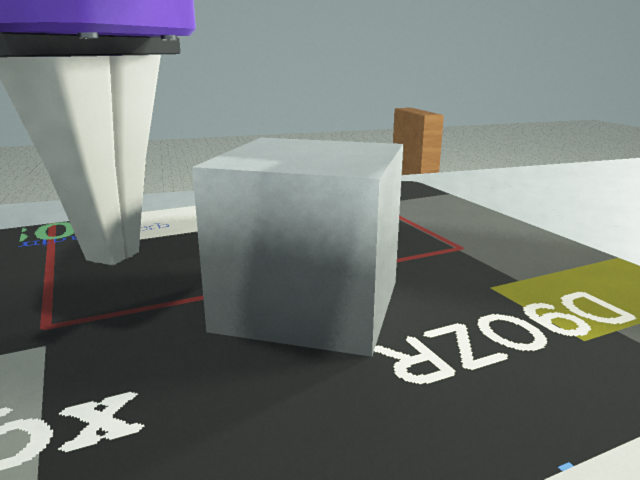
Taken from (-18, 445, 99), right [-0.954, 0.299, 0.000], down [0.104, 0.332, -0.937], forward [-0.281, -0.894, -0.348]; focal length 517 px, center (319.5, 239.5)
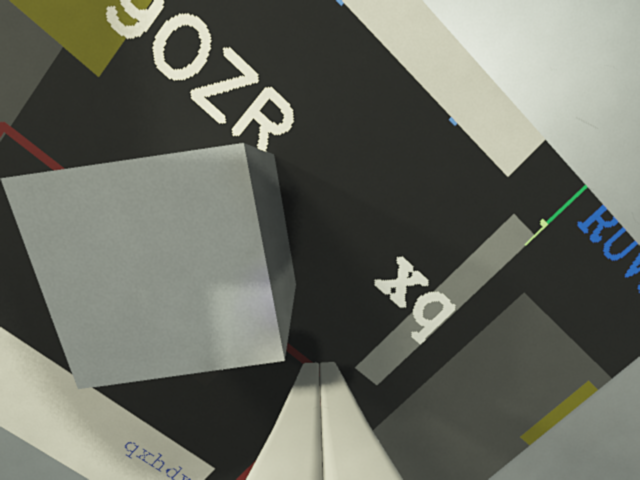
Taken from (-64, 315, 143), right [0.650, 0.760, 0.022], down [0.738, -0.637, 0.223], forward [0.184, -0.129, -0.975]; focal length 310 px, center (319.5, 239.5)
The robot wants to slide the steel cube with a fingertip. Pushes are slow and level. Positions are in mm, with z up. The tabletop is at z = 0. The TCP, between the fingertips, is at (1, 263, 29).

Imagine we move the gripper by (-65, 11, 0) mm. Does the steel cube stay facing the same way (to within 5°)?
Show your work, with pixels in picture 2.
The push goes from (319, 374) to (229, 243).
In picture 2, it goes mostly up.
The center of mass is at (195, 248).
The push's line passes right of the center of mass.
Pushing up, right of the center of mass, turns it counterclockwise.
Answer: No

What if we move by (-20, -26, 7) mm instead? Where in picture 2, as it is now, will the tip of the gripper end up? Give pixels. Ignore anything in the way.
(237, 390)

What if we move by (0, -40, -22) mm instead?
(258, 392)

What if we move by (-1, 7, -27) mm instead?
(328, 329)

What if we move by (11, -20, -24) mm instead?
(302, 381)

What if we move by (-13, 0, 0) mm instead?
(298, 353)
